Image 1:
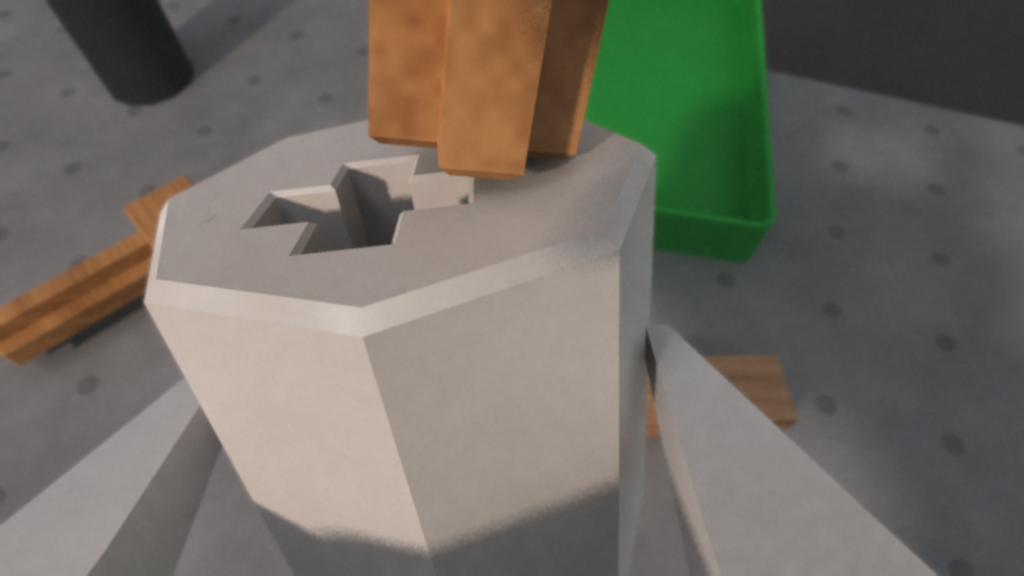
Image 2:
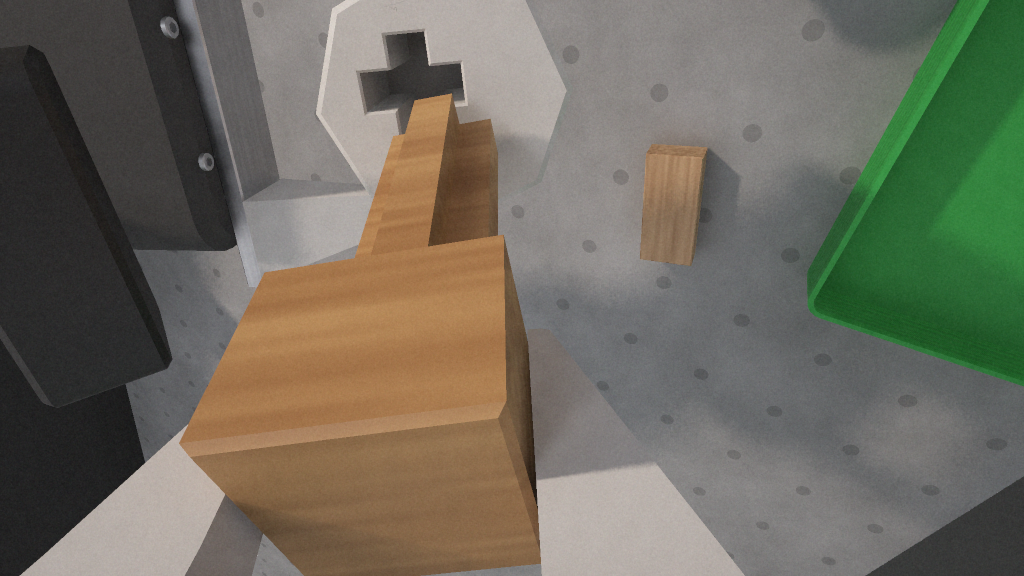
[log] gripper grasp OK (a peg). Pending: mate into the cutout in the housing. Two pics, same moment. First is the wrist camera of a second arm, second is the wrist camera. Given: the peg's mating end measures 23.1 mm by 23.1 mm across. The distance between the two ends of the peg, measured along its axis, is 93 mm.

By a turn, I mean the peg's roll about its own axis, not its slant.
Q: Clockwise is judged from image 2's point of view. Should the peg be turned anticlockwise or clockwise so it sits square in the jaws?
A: Clockwise
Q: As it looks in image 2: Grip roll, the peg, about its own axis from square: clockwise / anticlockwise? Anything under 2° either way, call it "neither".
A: Anticlockwise
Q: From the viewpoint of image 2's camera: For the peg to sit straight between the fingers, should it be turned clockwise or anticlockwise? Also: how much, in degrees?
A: Clockwise, 6°
